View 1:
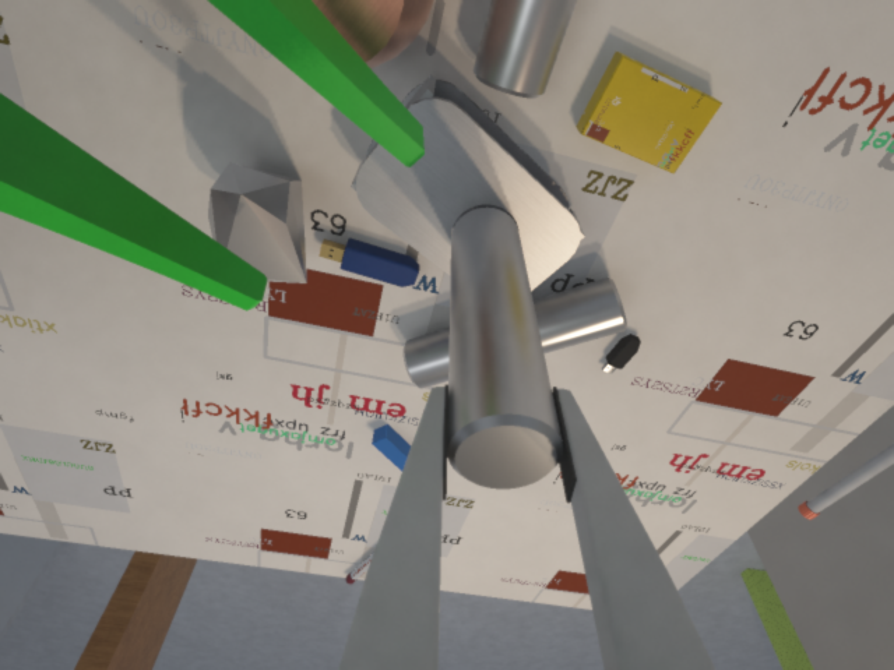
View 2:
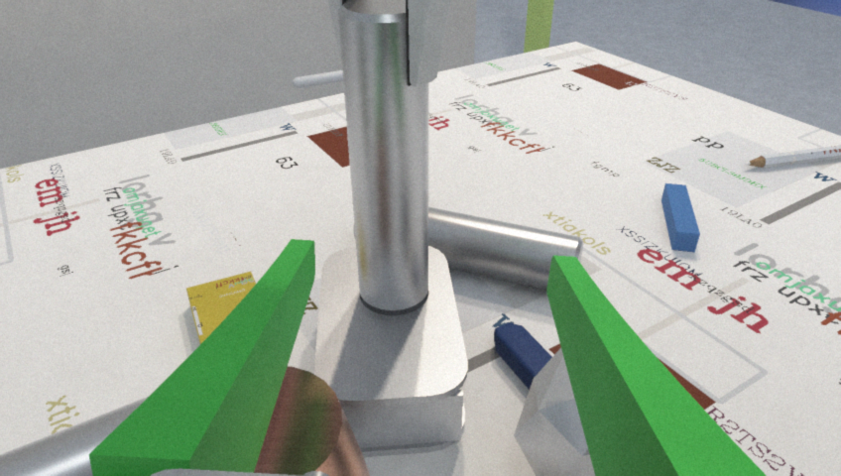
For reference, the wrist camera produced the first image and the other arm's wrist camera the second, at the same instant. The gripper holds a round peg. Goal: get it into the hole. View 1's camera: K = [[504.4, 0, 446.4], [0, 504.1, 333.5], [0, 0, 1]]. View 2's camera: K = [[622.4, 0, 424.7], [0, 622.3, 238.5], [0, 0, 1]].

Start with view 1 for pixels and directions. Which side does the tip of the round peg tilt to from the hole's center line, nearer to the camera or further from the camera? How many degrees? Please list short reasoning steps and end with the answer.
Tip at [485, 237]
50 mm back along its center line: [490, 300]
If it were straight, that would be at [490, 300]
The difference has a component of 0.0 px nearer to the camera
At about 2.19 px/mm, that's 0.0 / 2.19 = 0.0 mm
Its back end leans asin(0.0 / 50) = 0° that way
Answer: 0°
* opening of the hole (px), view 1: [485, 236]
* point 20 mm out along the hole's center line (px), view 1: [487, 258]
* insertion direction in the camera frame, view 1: [0.01, -0.62, 0.78]
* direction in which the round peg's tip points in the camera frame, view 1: [0.02, -0.62, 0.78]
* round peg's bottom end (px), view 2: [394, 291]
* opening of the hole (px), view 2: [394, 292]
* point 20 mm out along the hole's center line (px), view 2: [392, 256]
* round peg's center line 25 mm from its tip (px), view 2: [392, 244]
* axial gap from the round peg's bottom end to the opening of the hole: 1.0 mm
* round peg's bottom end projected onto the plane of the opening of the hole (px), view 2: [394, 292]
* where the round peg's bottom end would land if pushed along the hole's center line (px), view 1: [484, 236]
